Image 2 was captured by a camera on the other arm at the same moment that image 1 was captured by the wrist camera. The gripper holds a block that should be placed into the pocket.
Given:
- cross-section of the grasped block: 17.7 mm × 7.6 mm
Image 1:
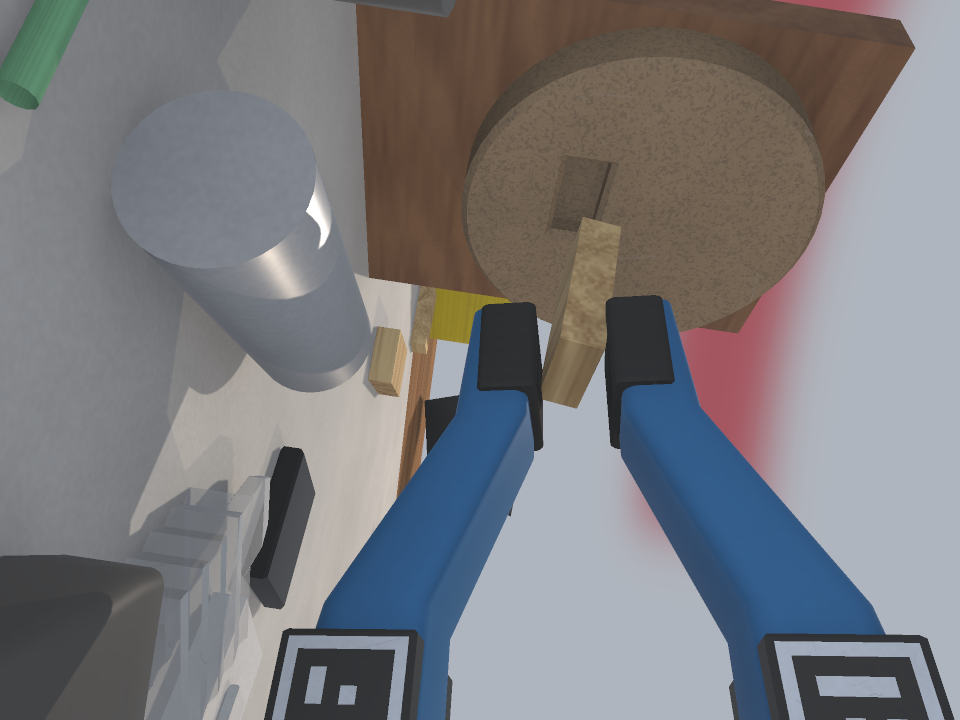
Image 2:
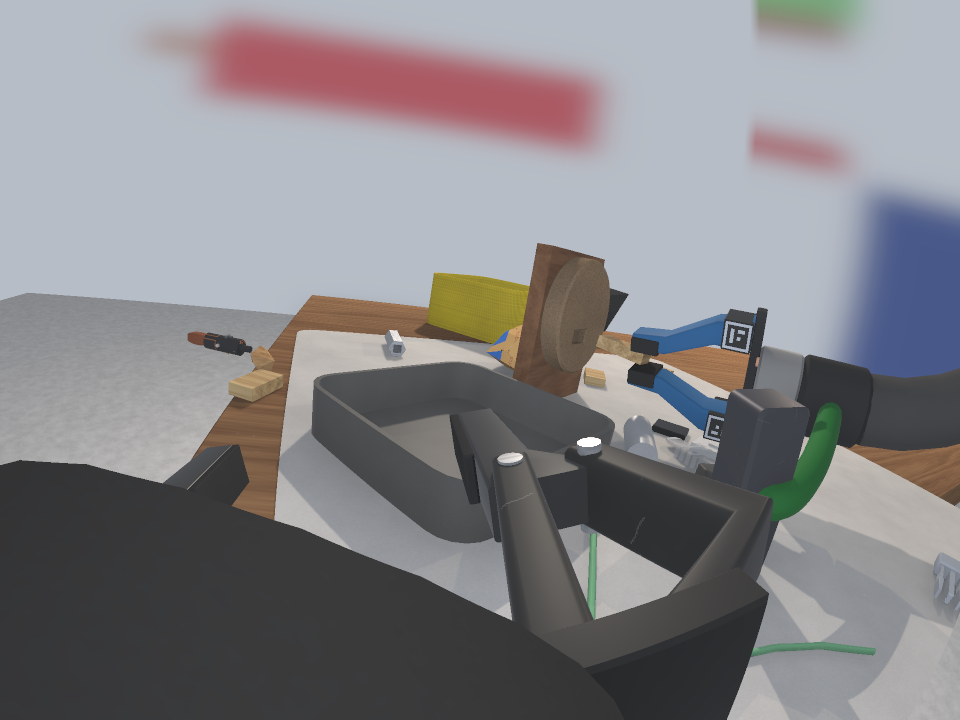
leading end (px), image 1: (589, 255)
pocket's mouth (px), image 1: (579, 201)
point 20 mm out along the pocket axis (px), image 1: (576, 265)
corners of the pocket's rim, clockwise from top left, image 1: (567, 160), (611, 167), (590, 237), (550, 231)
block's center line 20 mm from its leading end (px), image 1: (577, 327)
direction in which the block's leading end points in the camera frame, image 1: [0.21, -0.75, 0.62]
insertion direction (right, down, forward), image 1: [0.11, -0.78, 0.61]
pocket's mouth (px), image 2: (579, 337)
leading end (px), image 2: (602, 340)
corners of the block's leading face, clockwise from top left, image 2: (599, 334), (609, 335), (605, 345), (595, 346)
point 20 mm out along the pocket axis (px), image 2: (606, 345)
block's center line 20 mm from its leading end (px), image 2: (630, 351)
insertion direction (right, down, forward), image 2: [-0.78, -0.28, 0.57]
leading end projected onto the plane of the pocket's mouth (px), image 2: (580, 334)
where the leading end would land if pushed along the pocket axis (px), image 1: (590, 202)
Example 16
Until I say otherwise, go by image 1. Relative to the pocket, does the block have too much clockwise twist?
Yes.
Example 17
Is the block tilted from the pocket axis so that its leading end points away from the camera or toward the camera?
away
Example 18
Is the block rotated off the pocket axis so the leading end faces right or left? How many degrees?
right, 5 degrees
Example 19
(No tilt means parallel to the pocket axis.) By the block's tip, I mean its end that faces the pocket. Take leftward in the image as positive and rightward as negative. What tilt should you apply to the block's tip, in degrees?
5°
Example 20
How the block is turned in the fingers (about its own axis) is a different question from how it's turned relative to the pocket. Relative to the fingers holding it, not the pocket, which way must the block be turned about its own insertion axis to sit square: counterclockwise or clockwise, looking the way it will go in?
Counterclockwise
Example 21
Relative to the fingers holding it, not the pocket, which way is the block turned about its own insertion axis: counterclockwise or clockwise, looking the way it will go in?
Clockwise
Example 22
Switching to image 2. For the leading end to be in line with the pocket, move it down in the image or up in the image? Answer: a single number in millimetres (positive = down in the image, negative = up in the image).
2.3
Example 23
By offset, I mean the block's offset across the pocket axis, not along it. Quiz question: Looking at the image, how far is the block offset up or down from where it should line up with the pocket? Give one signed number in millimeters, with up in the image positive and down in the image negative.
+2.3 mm
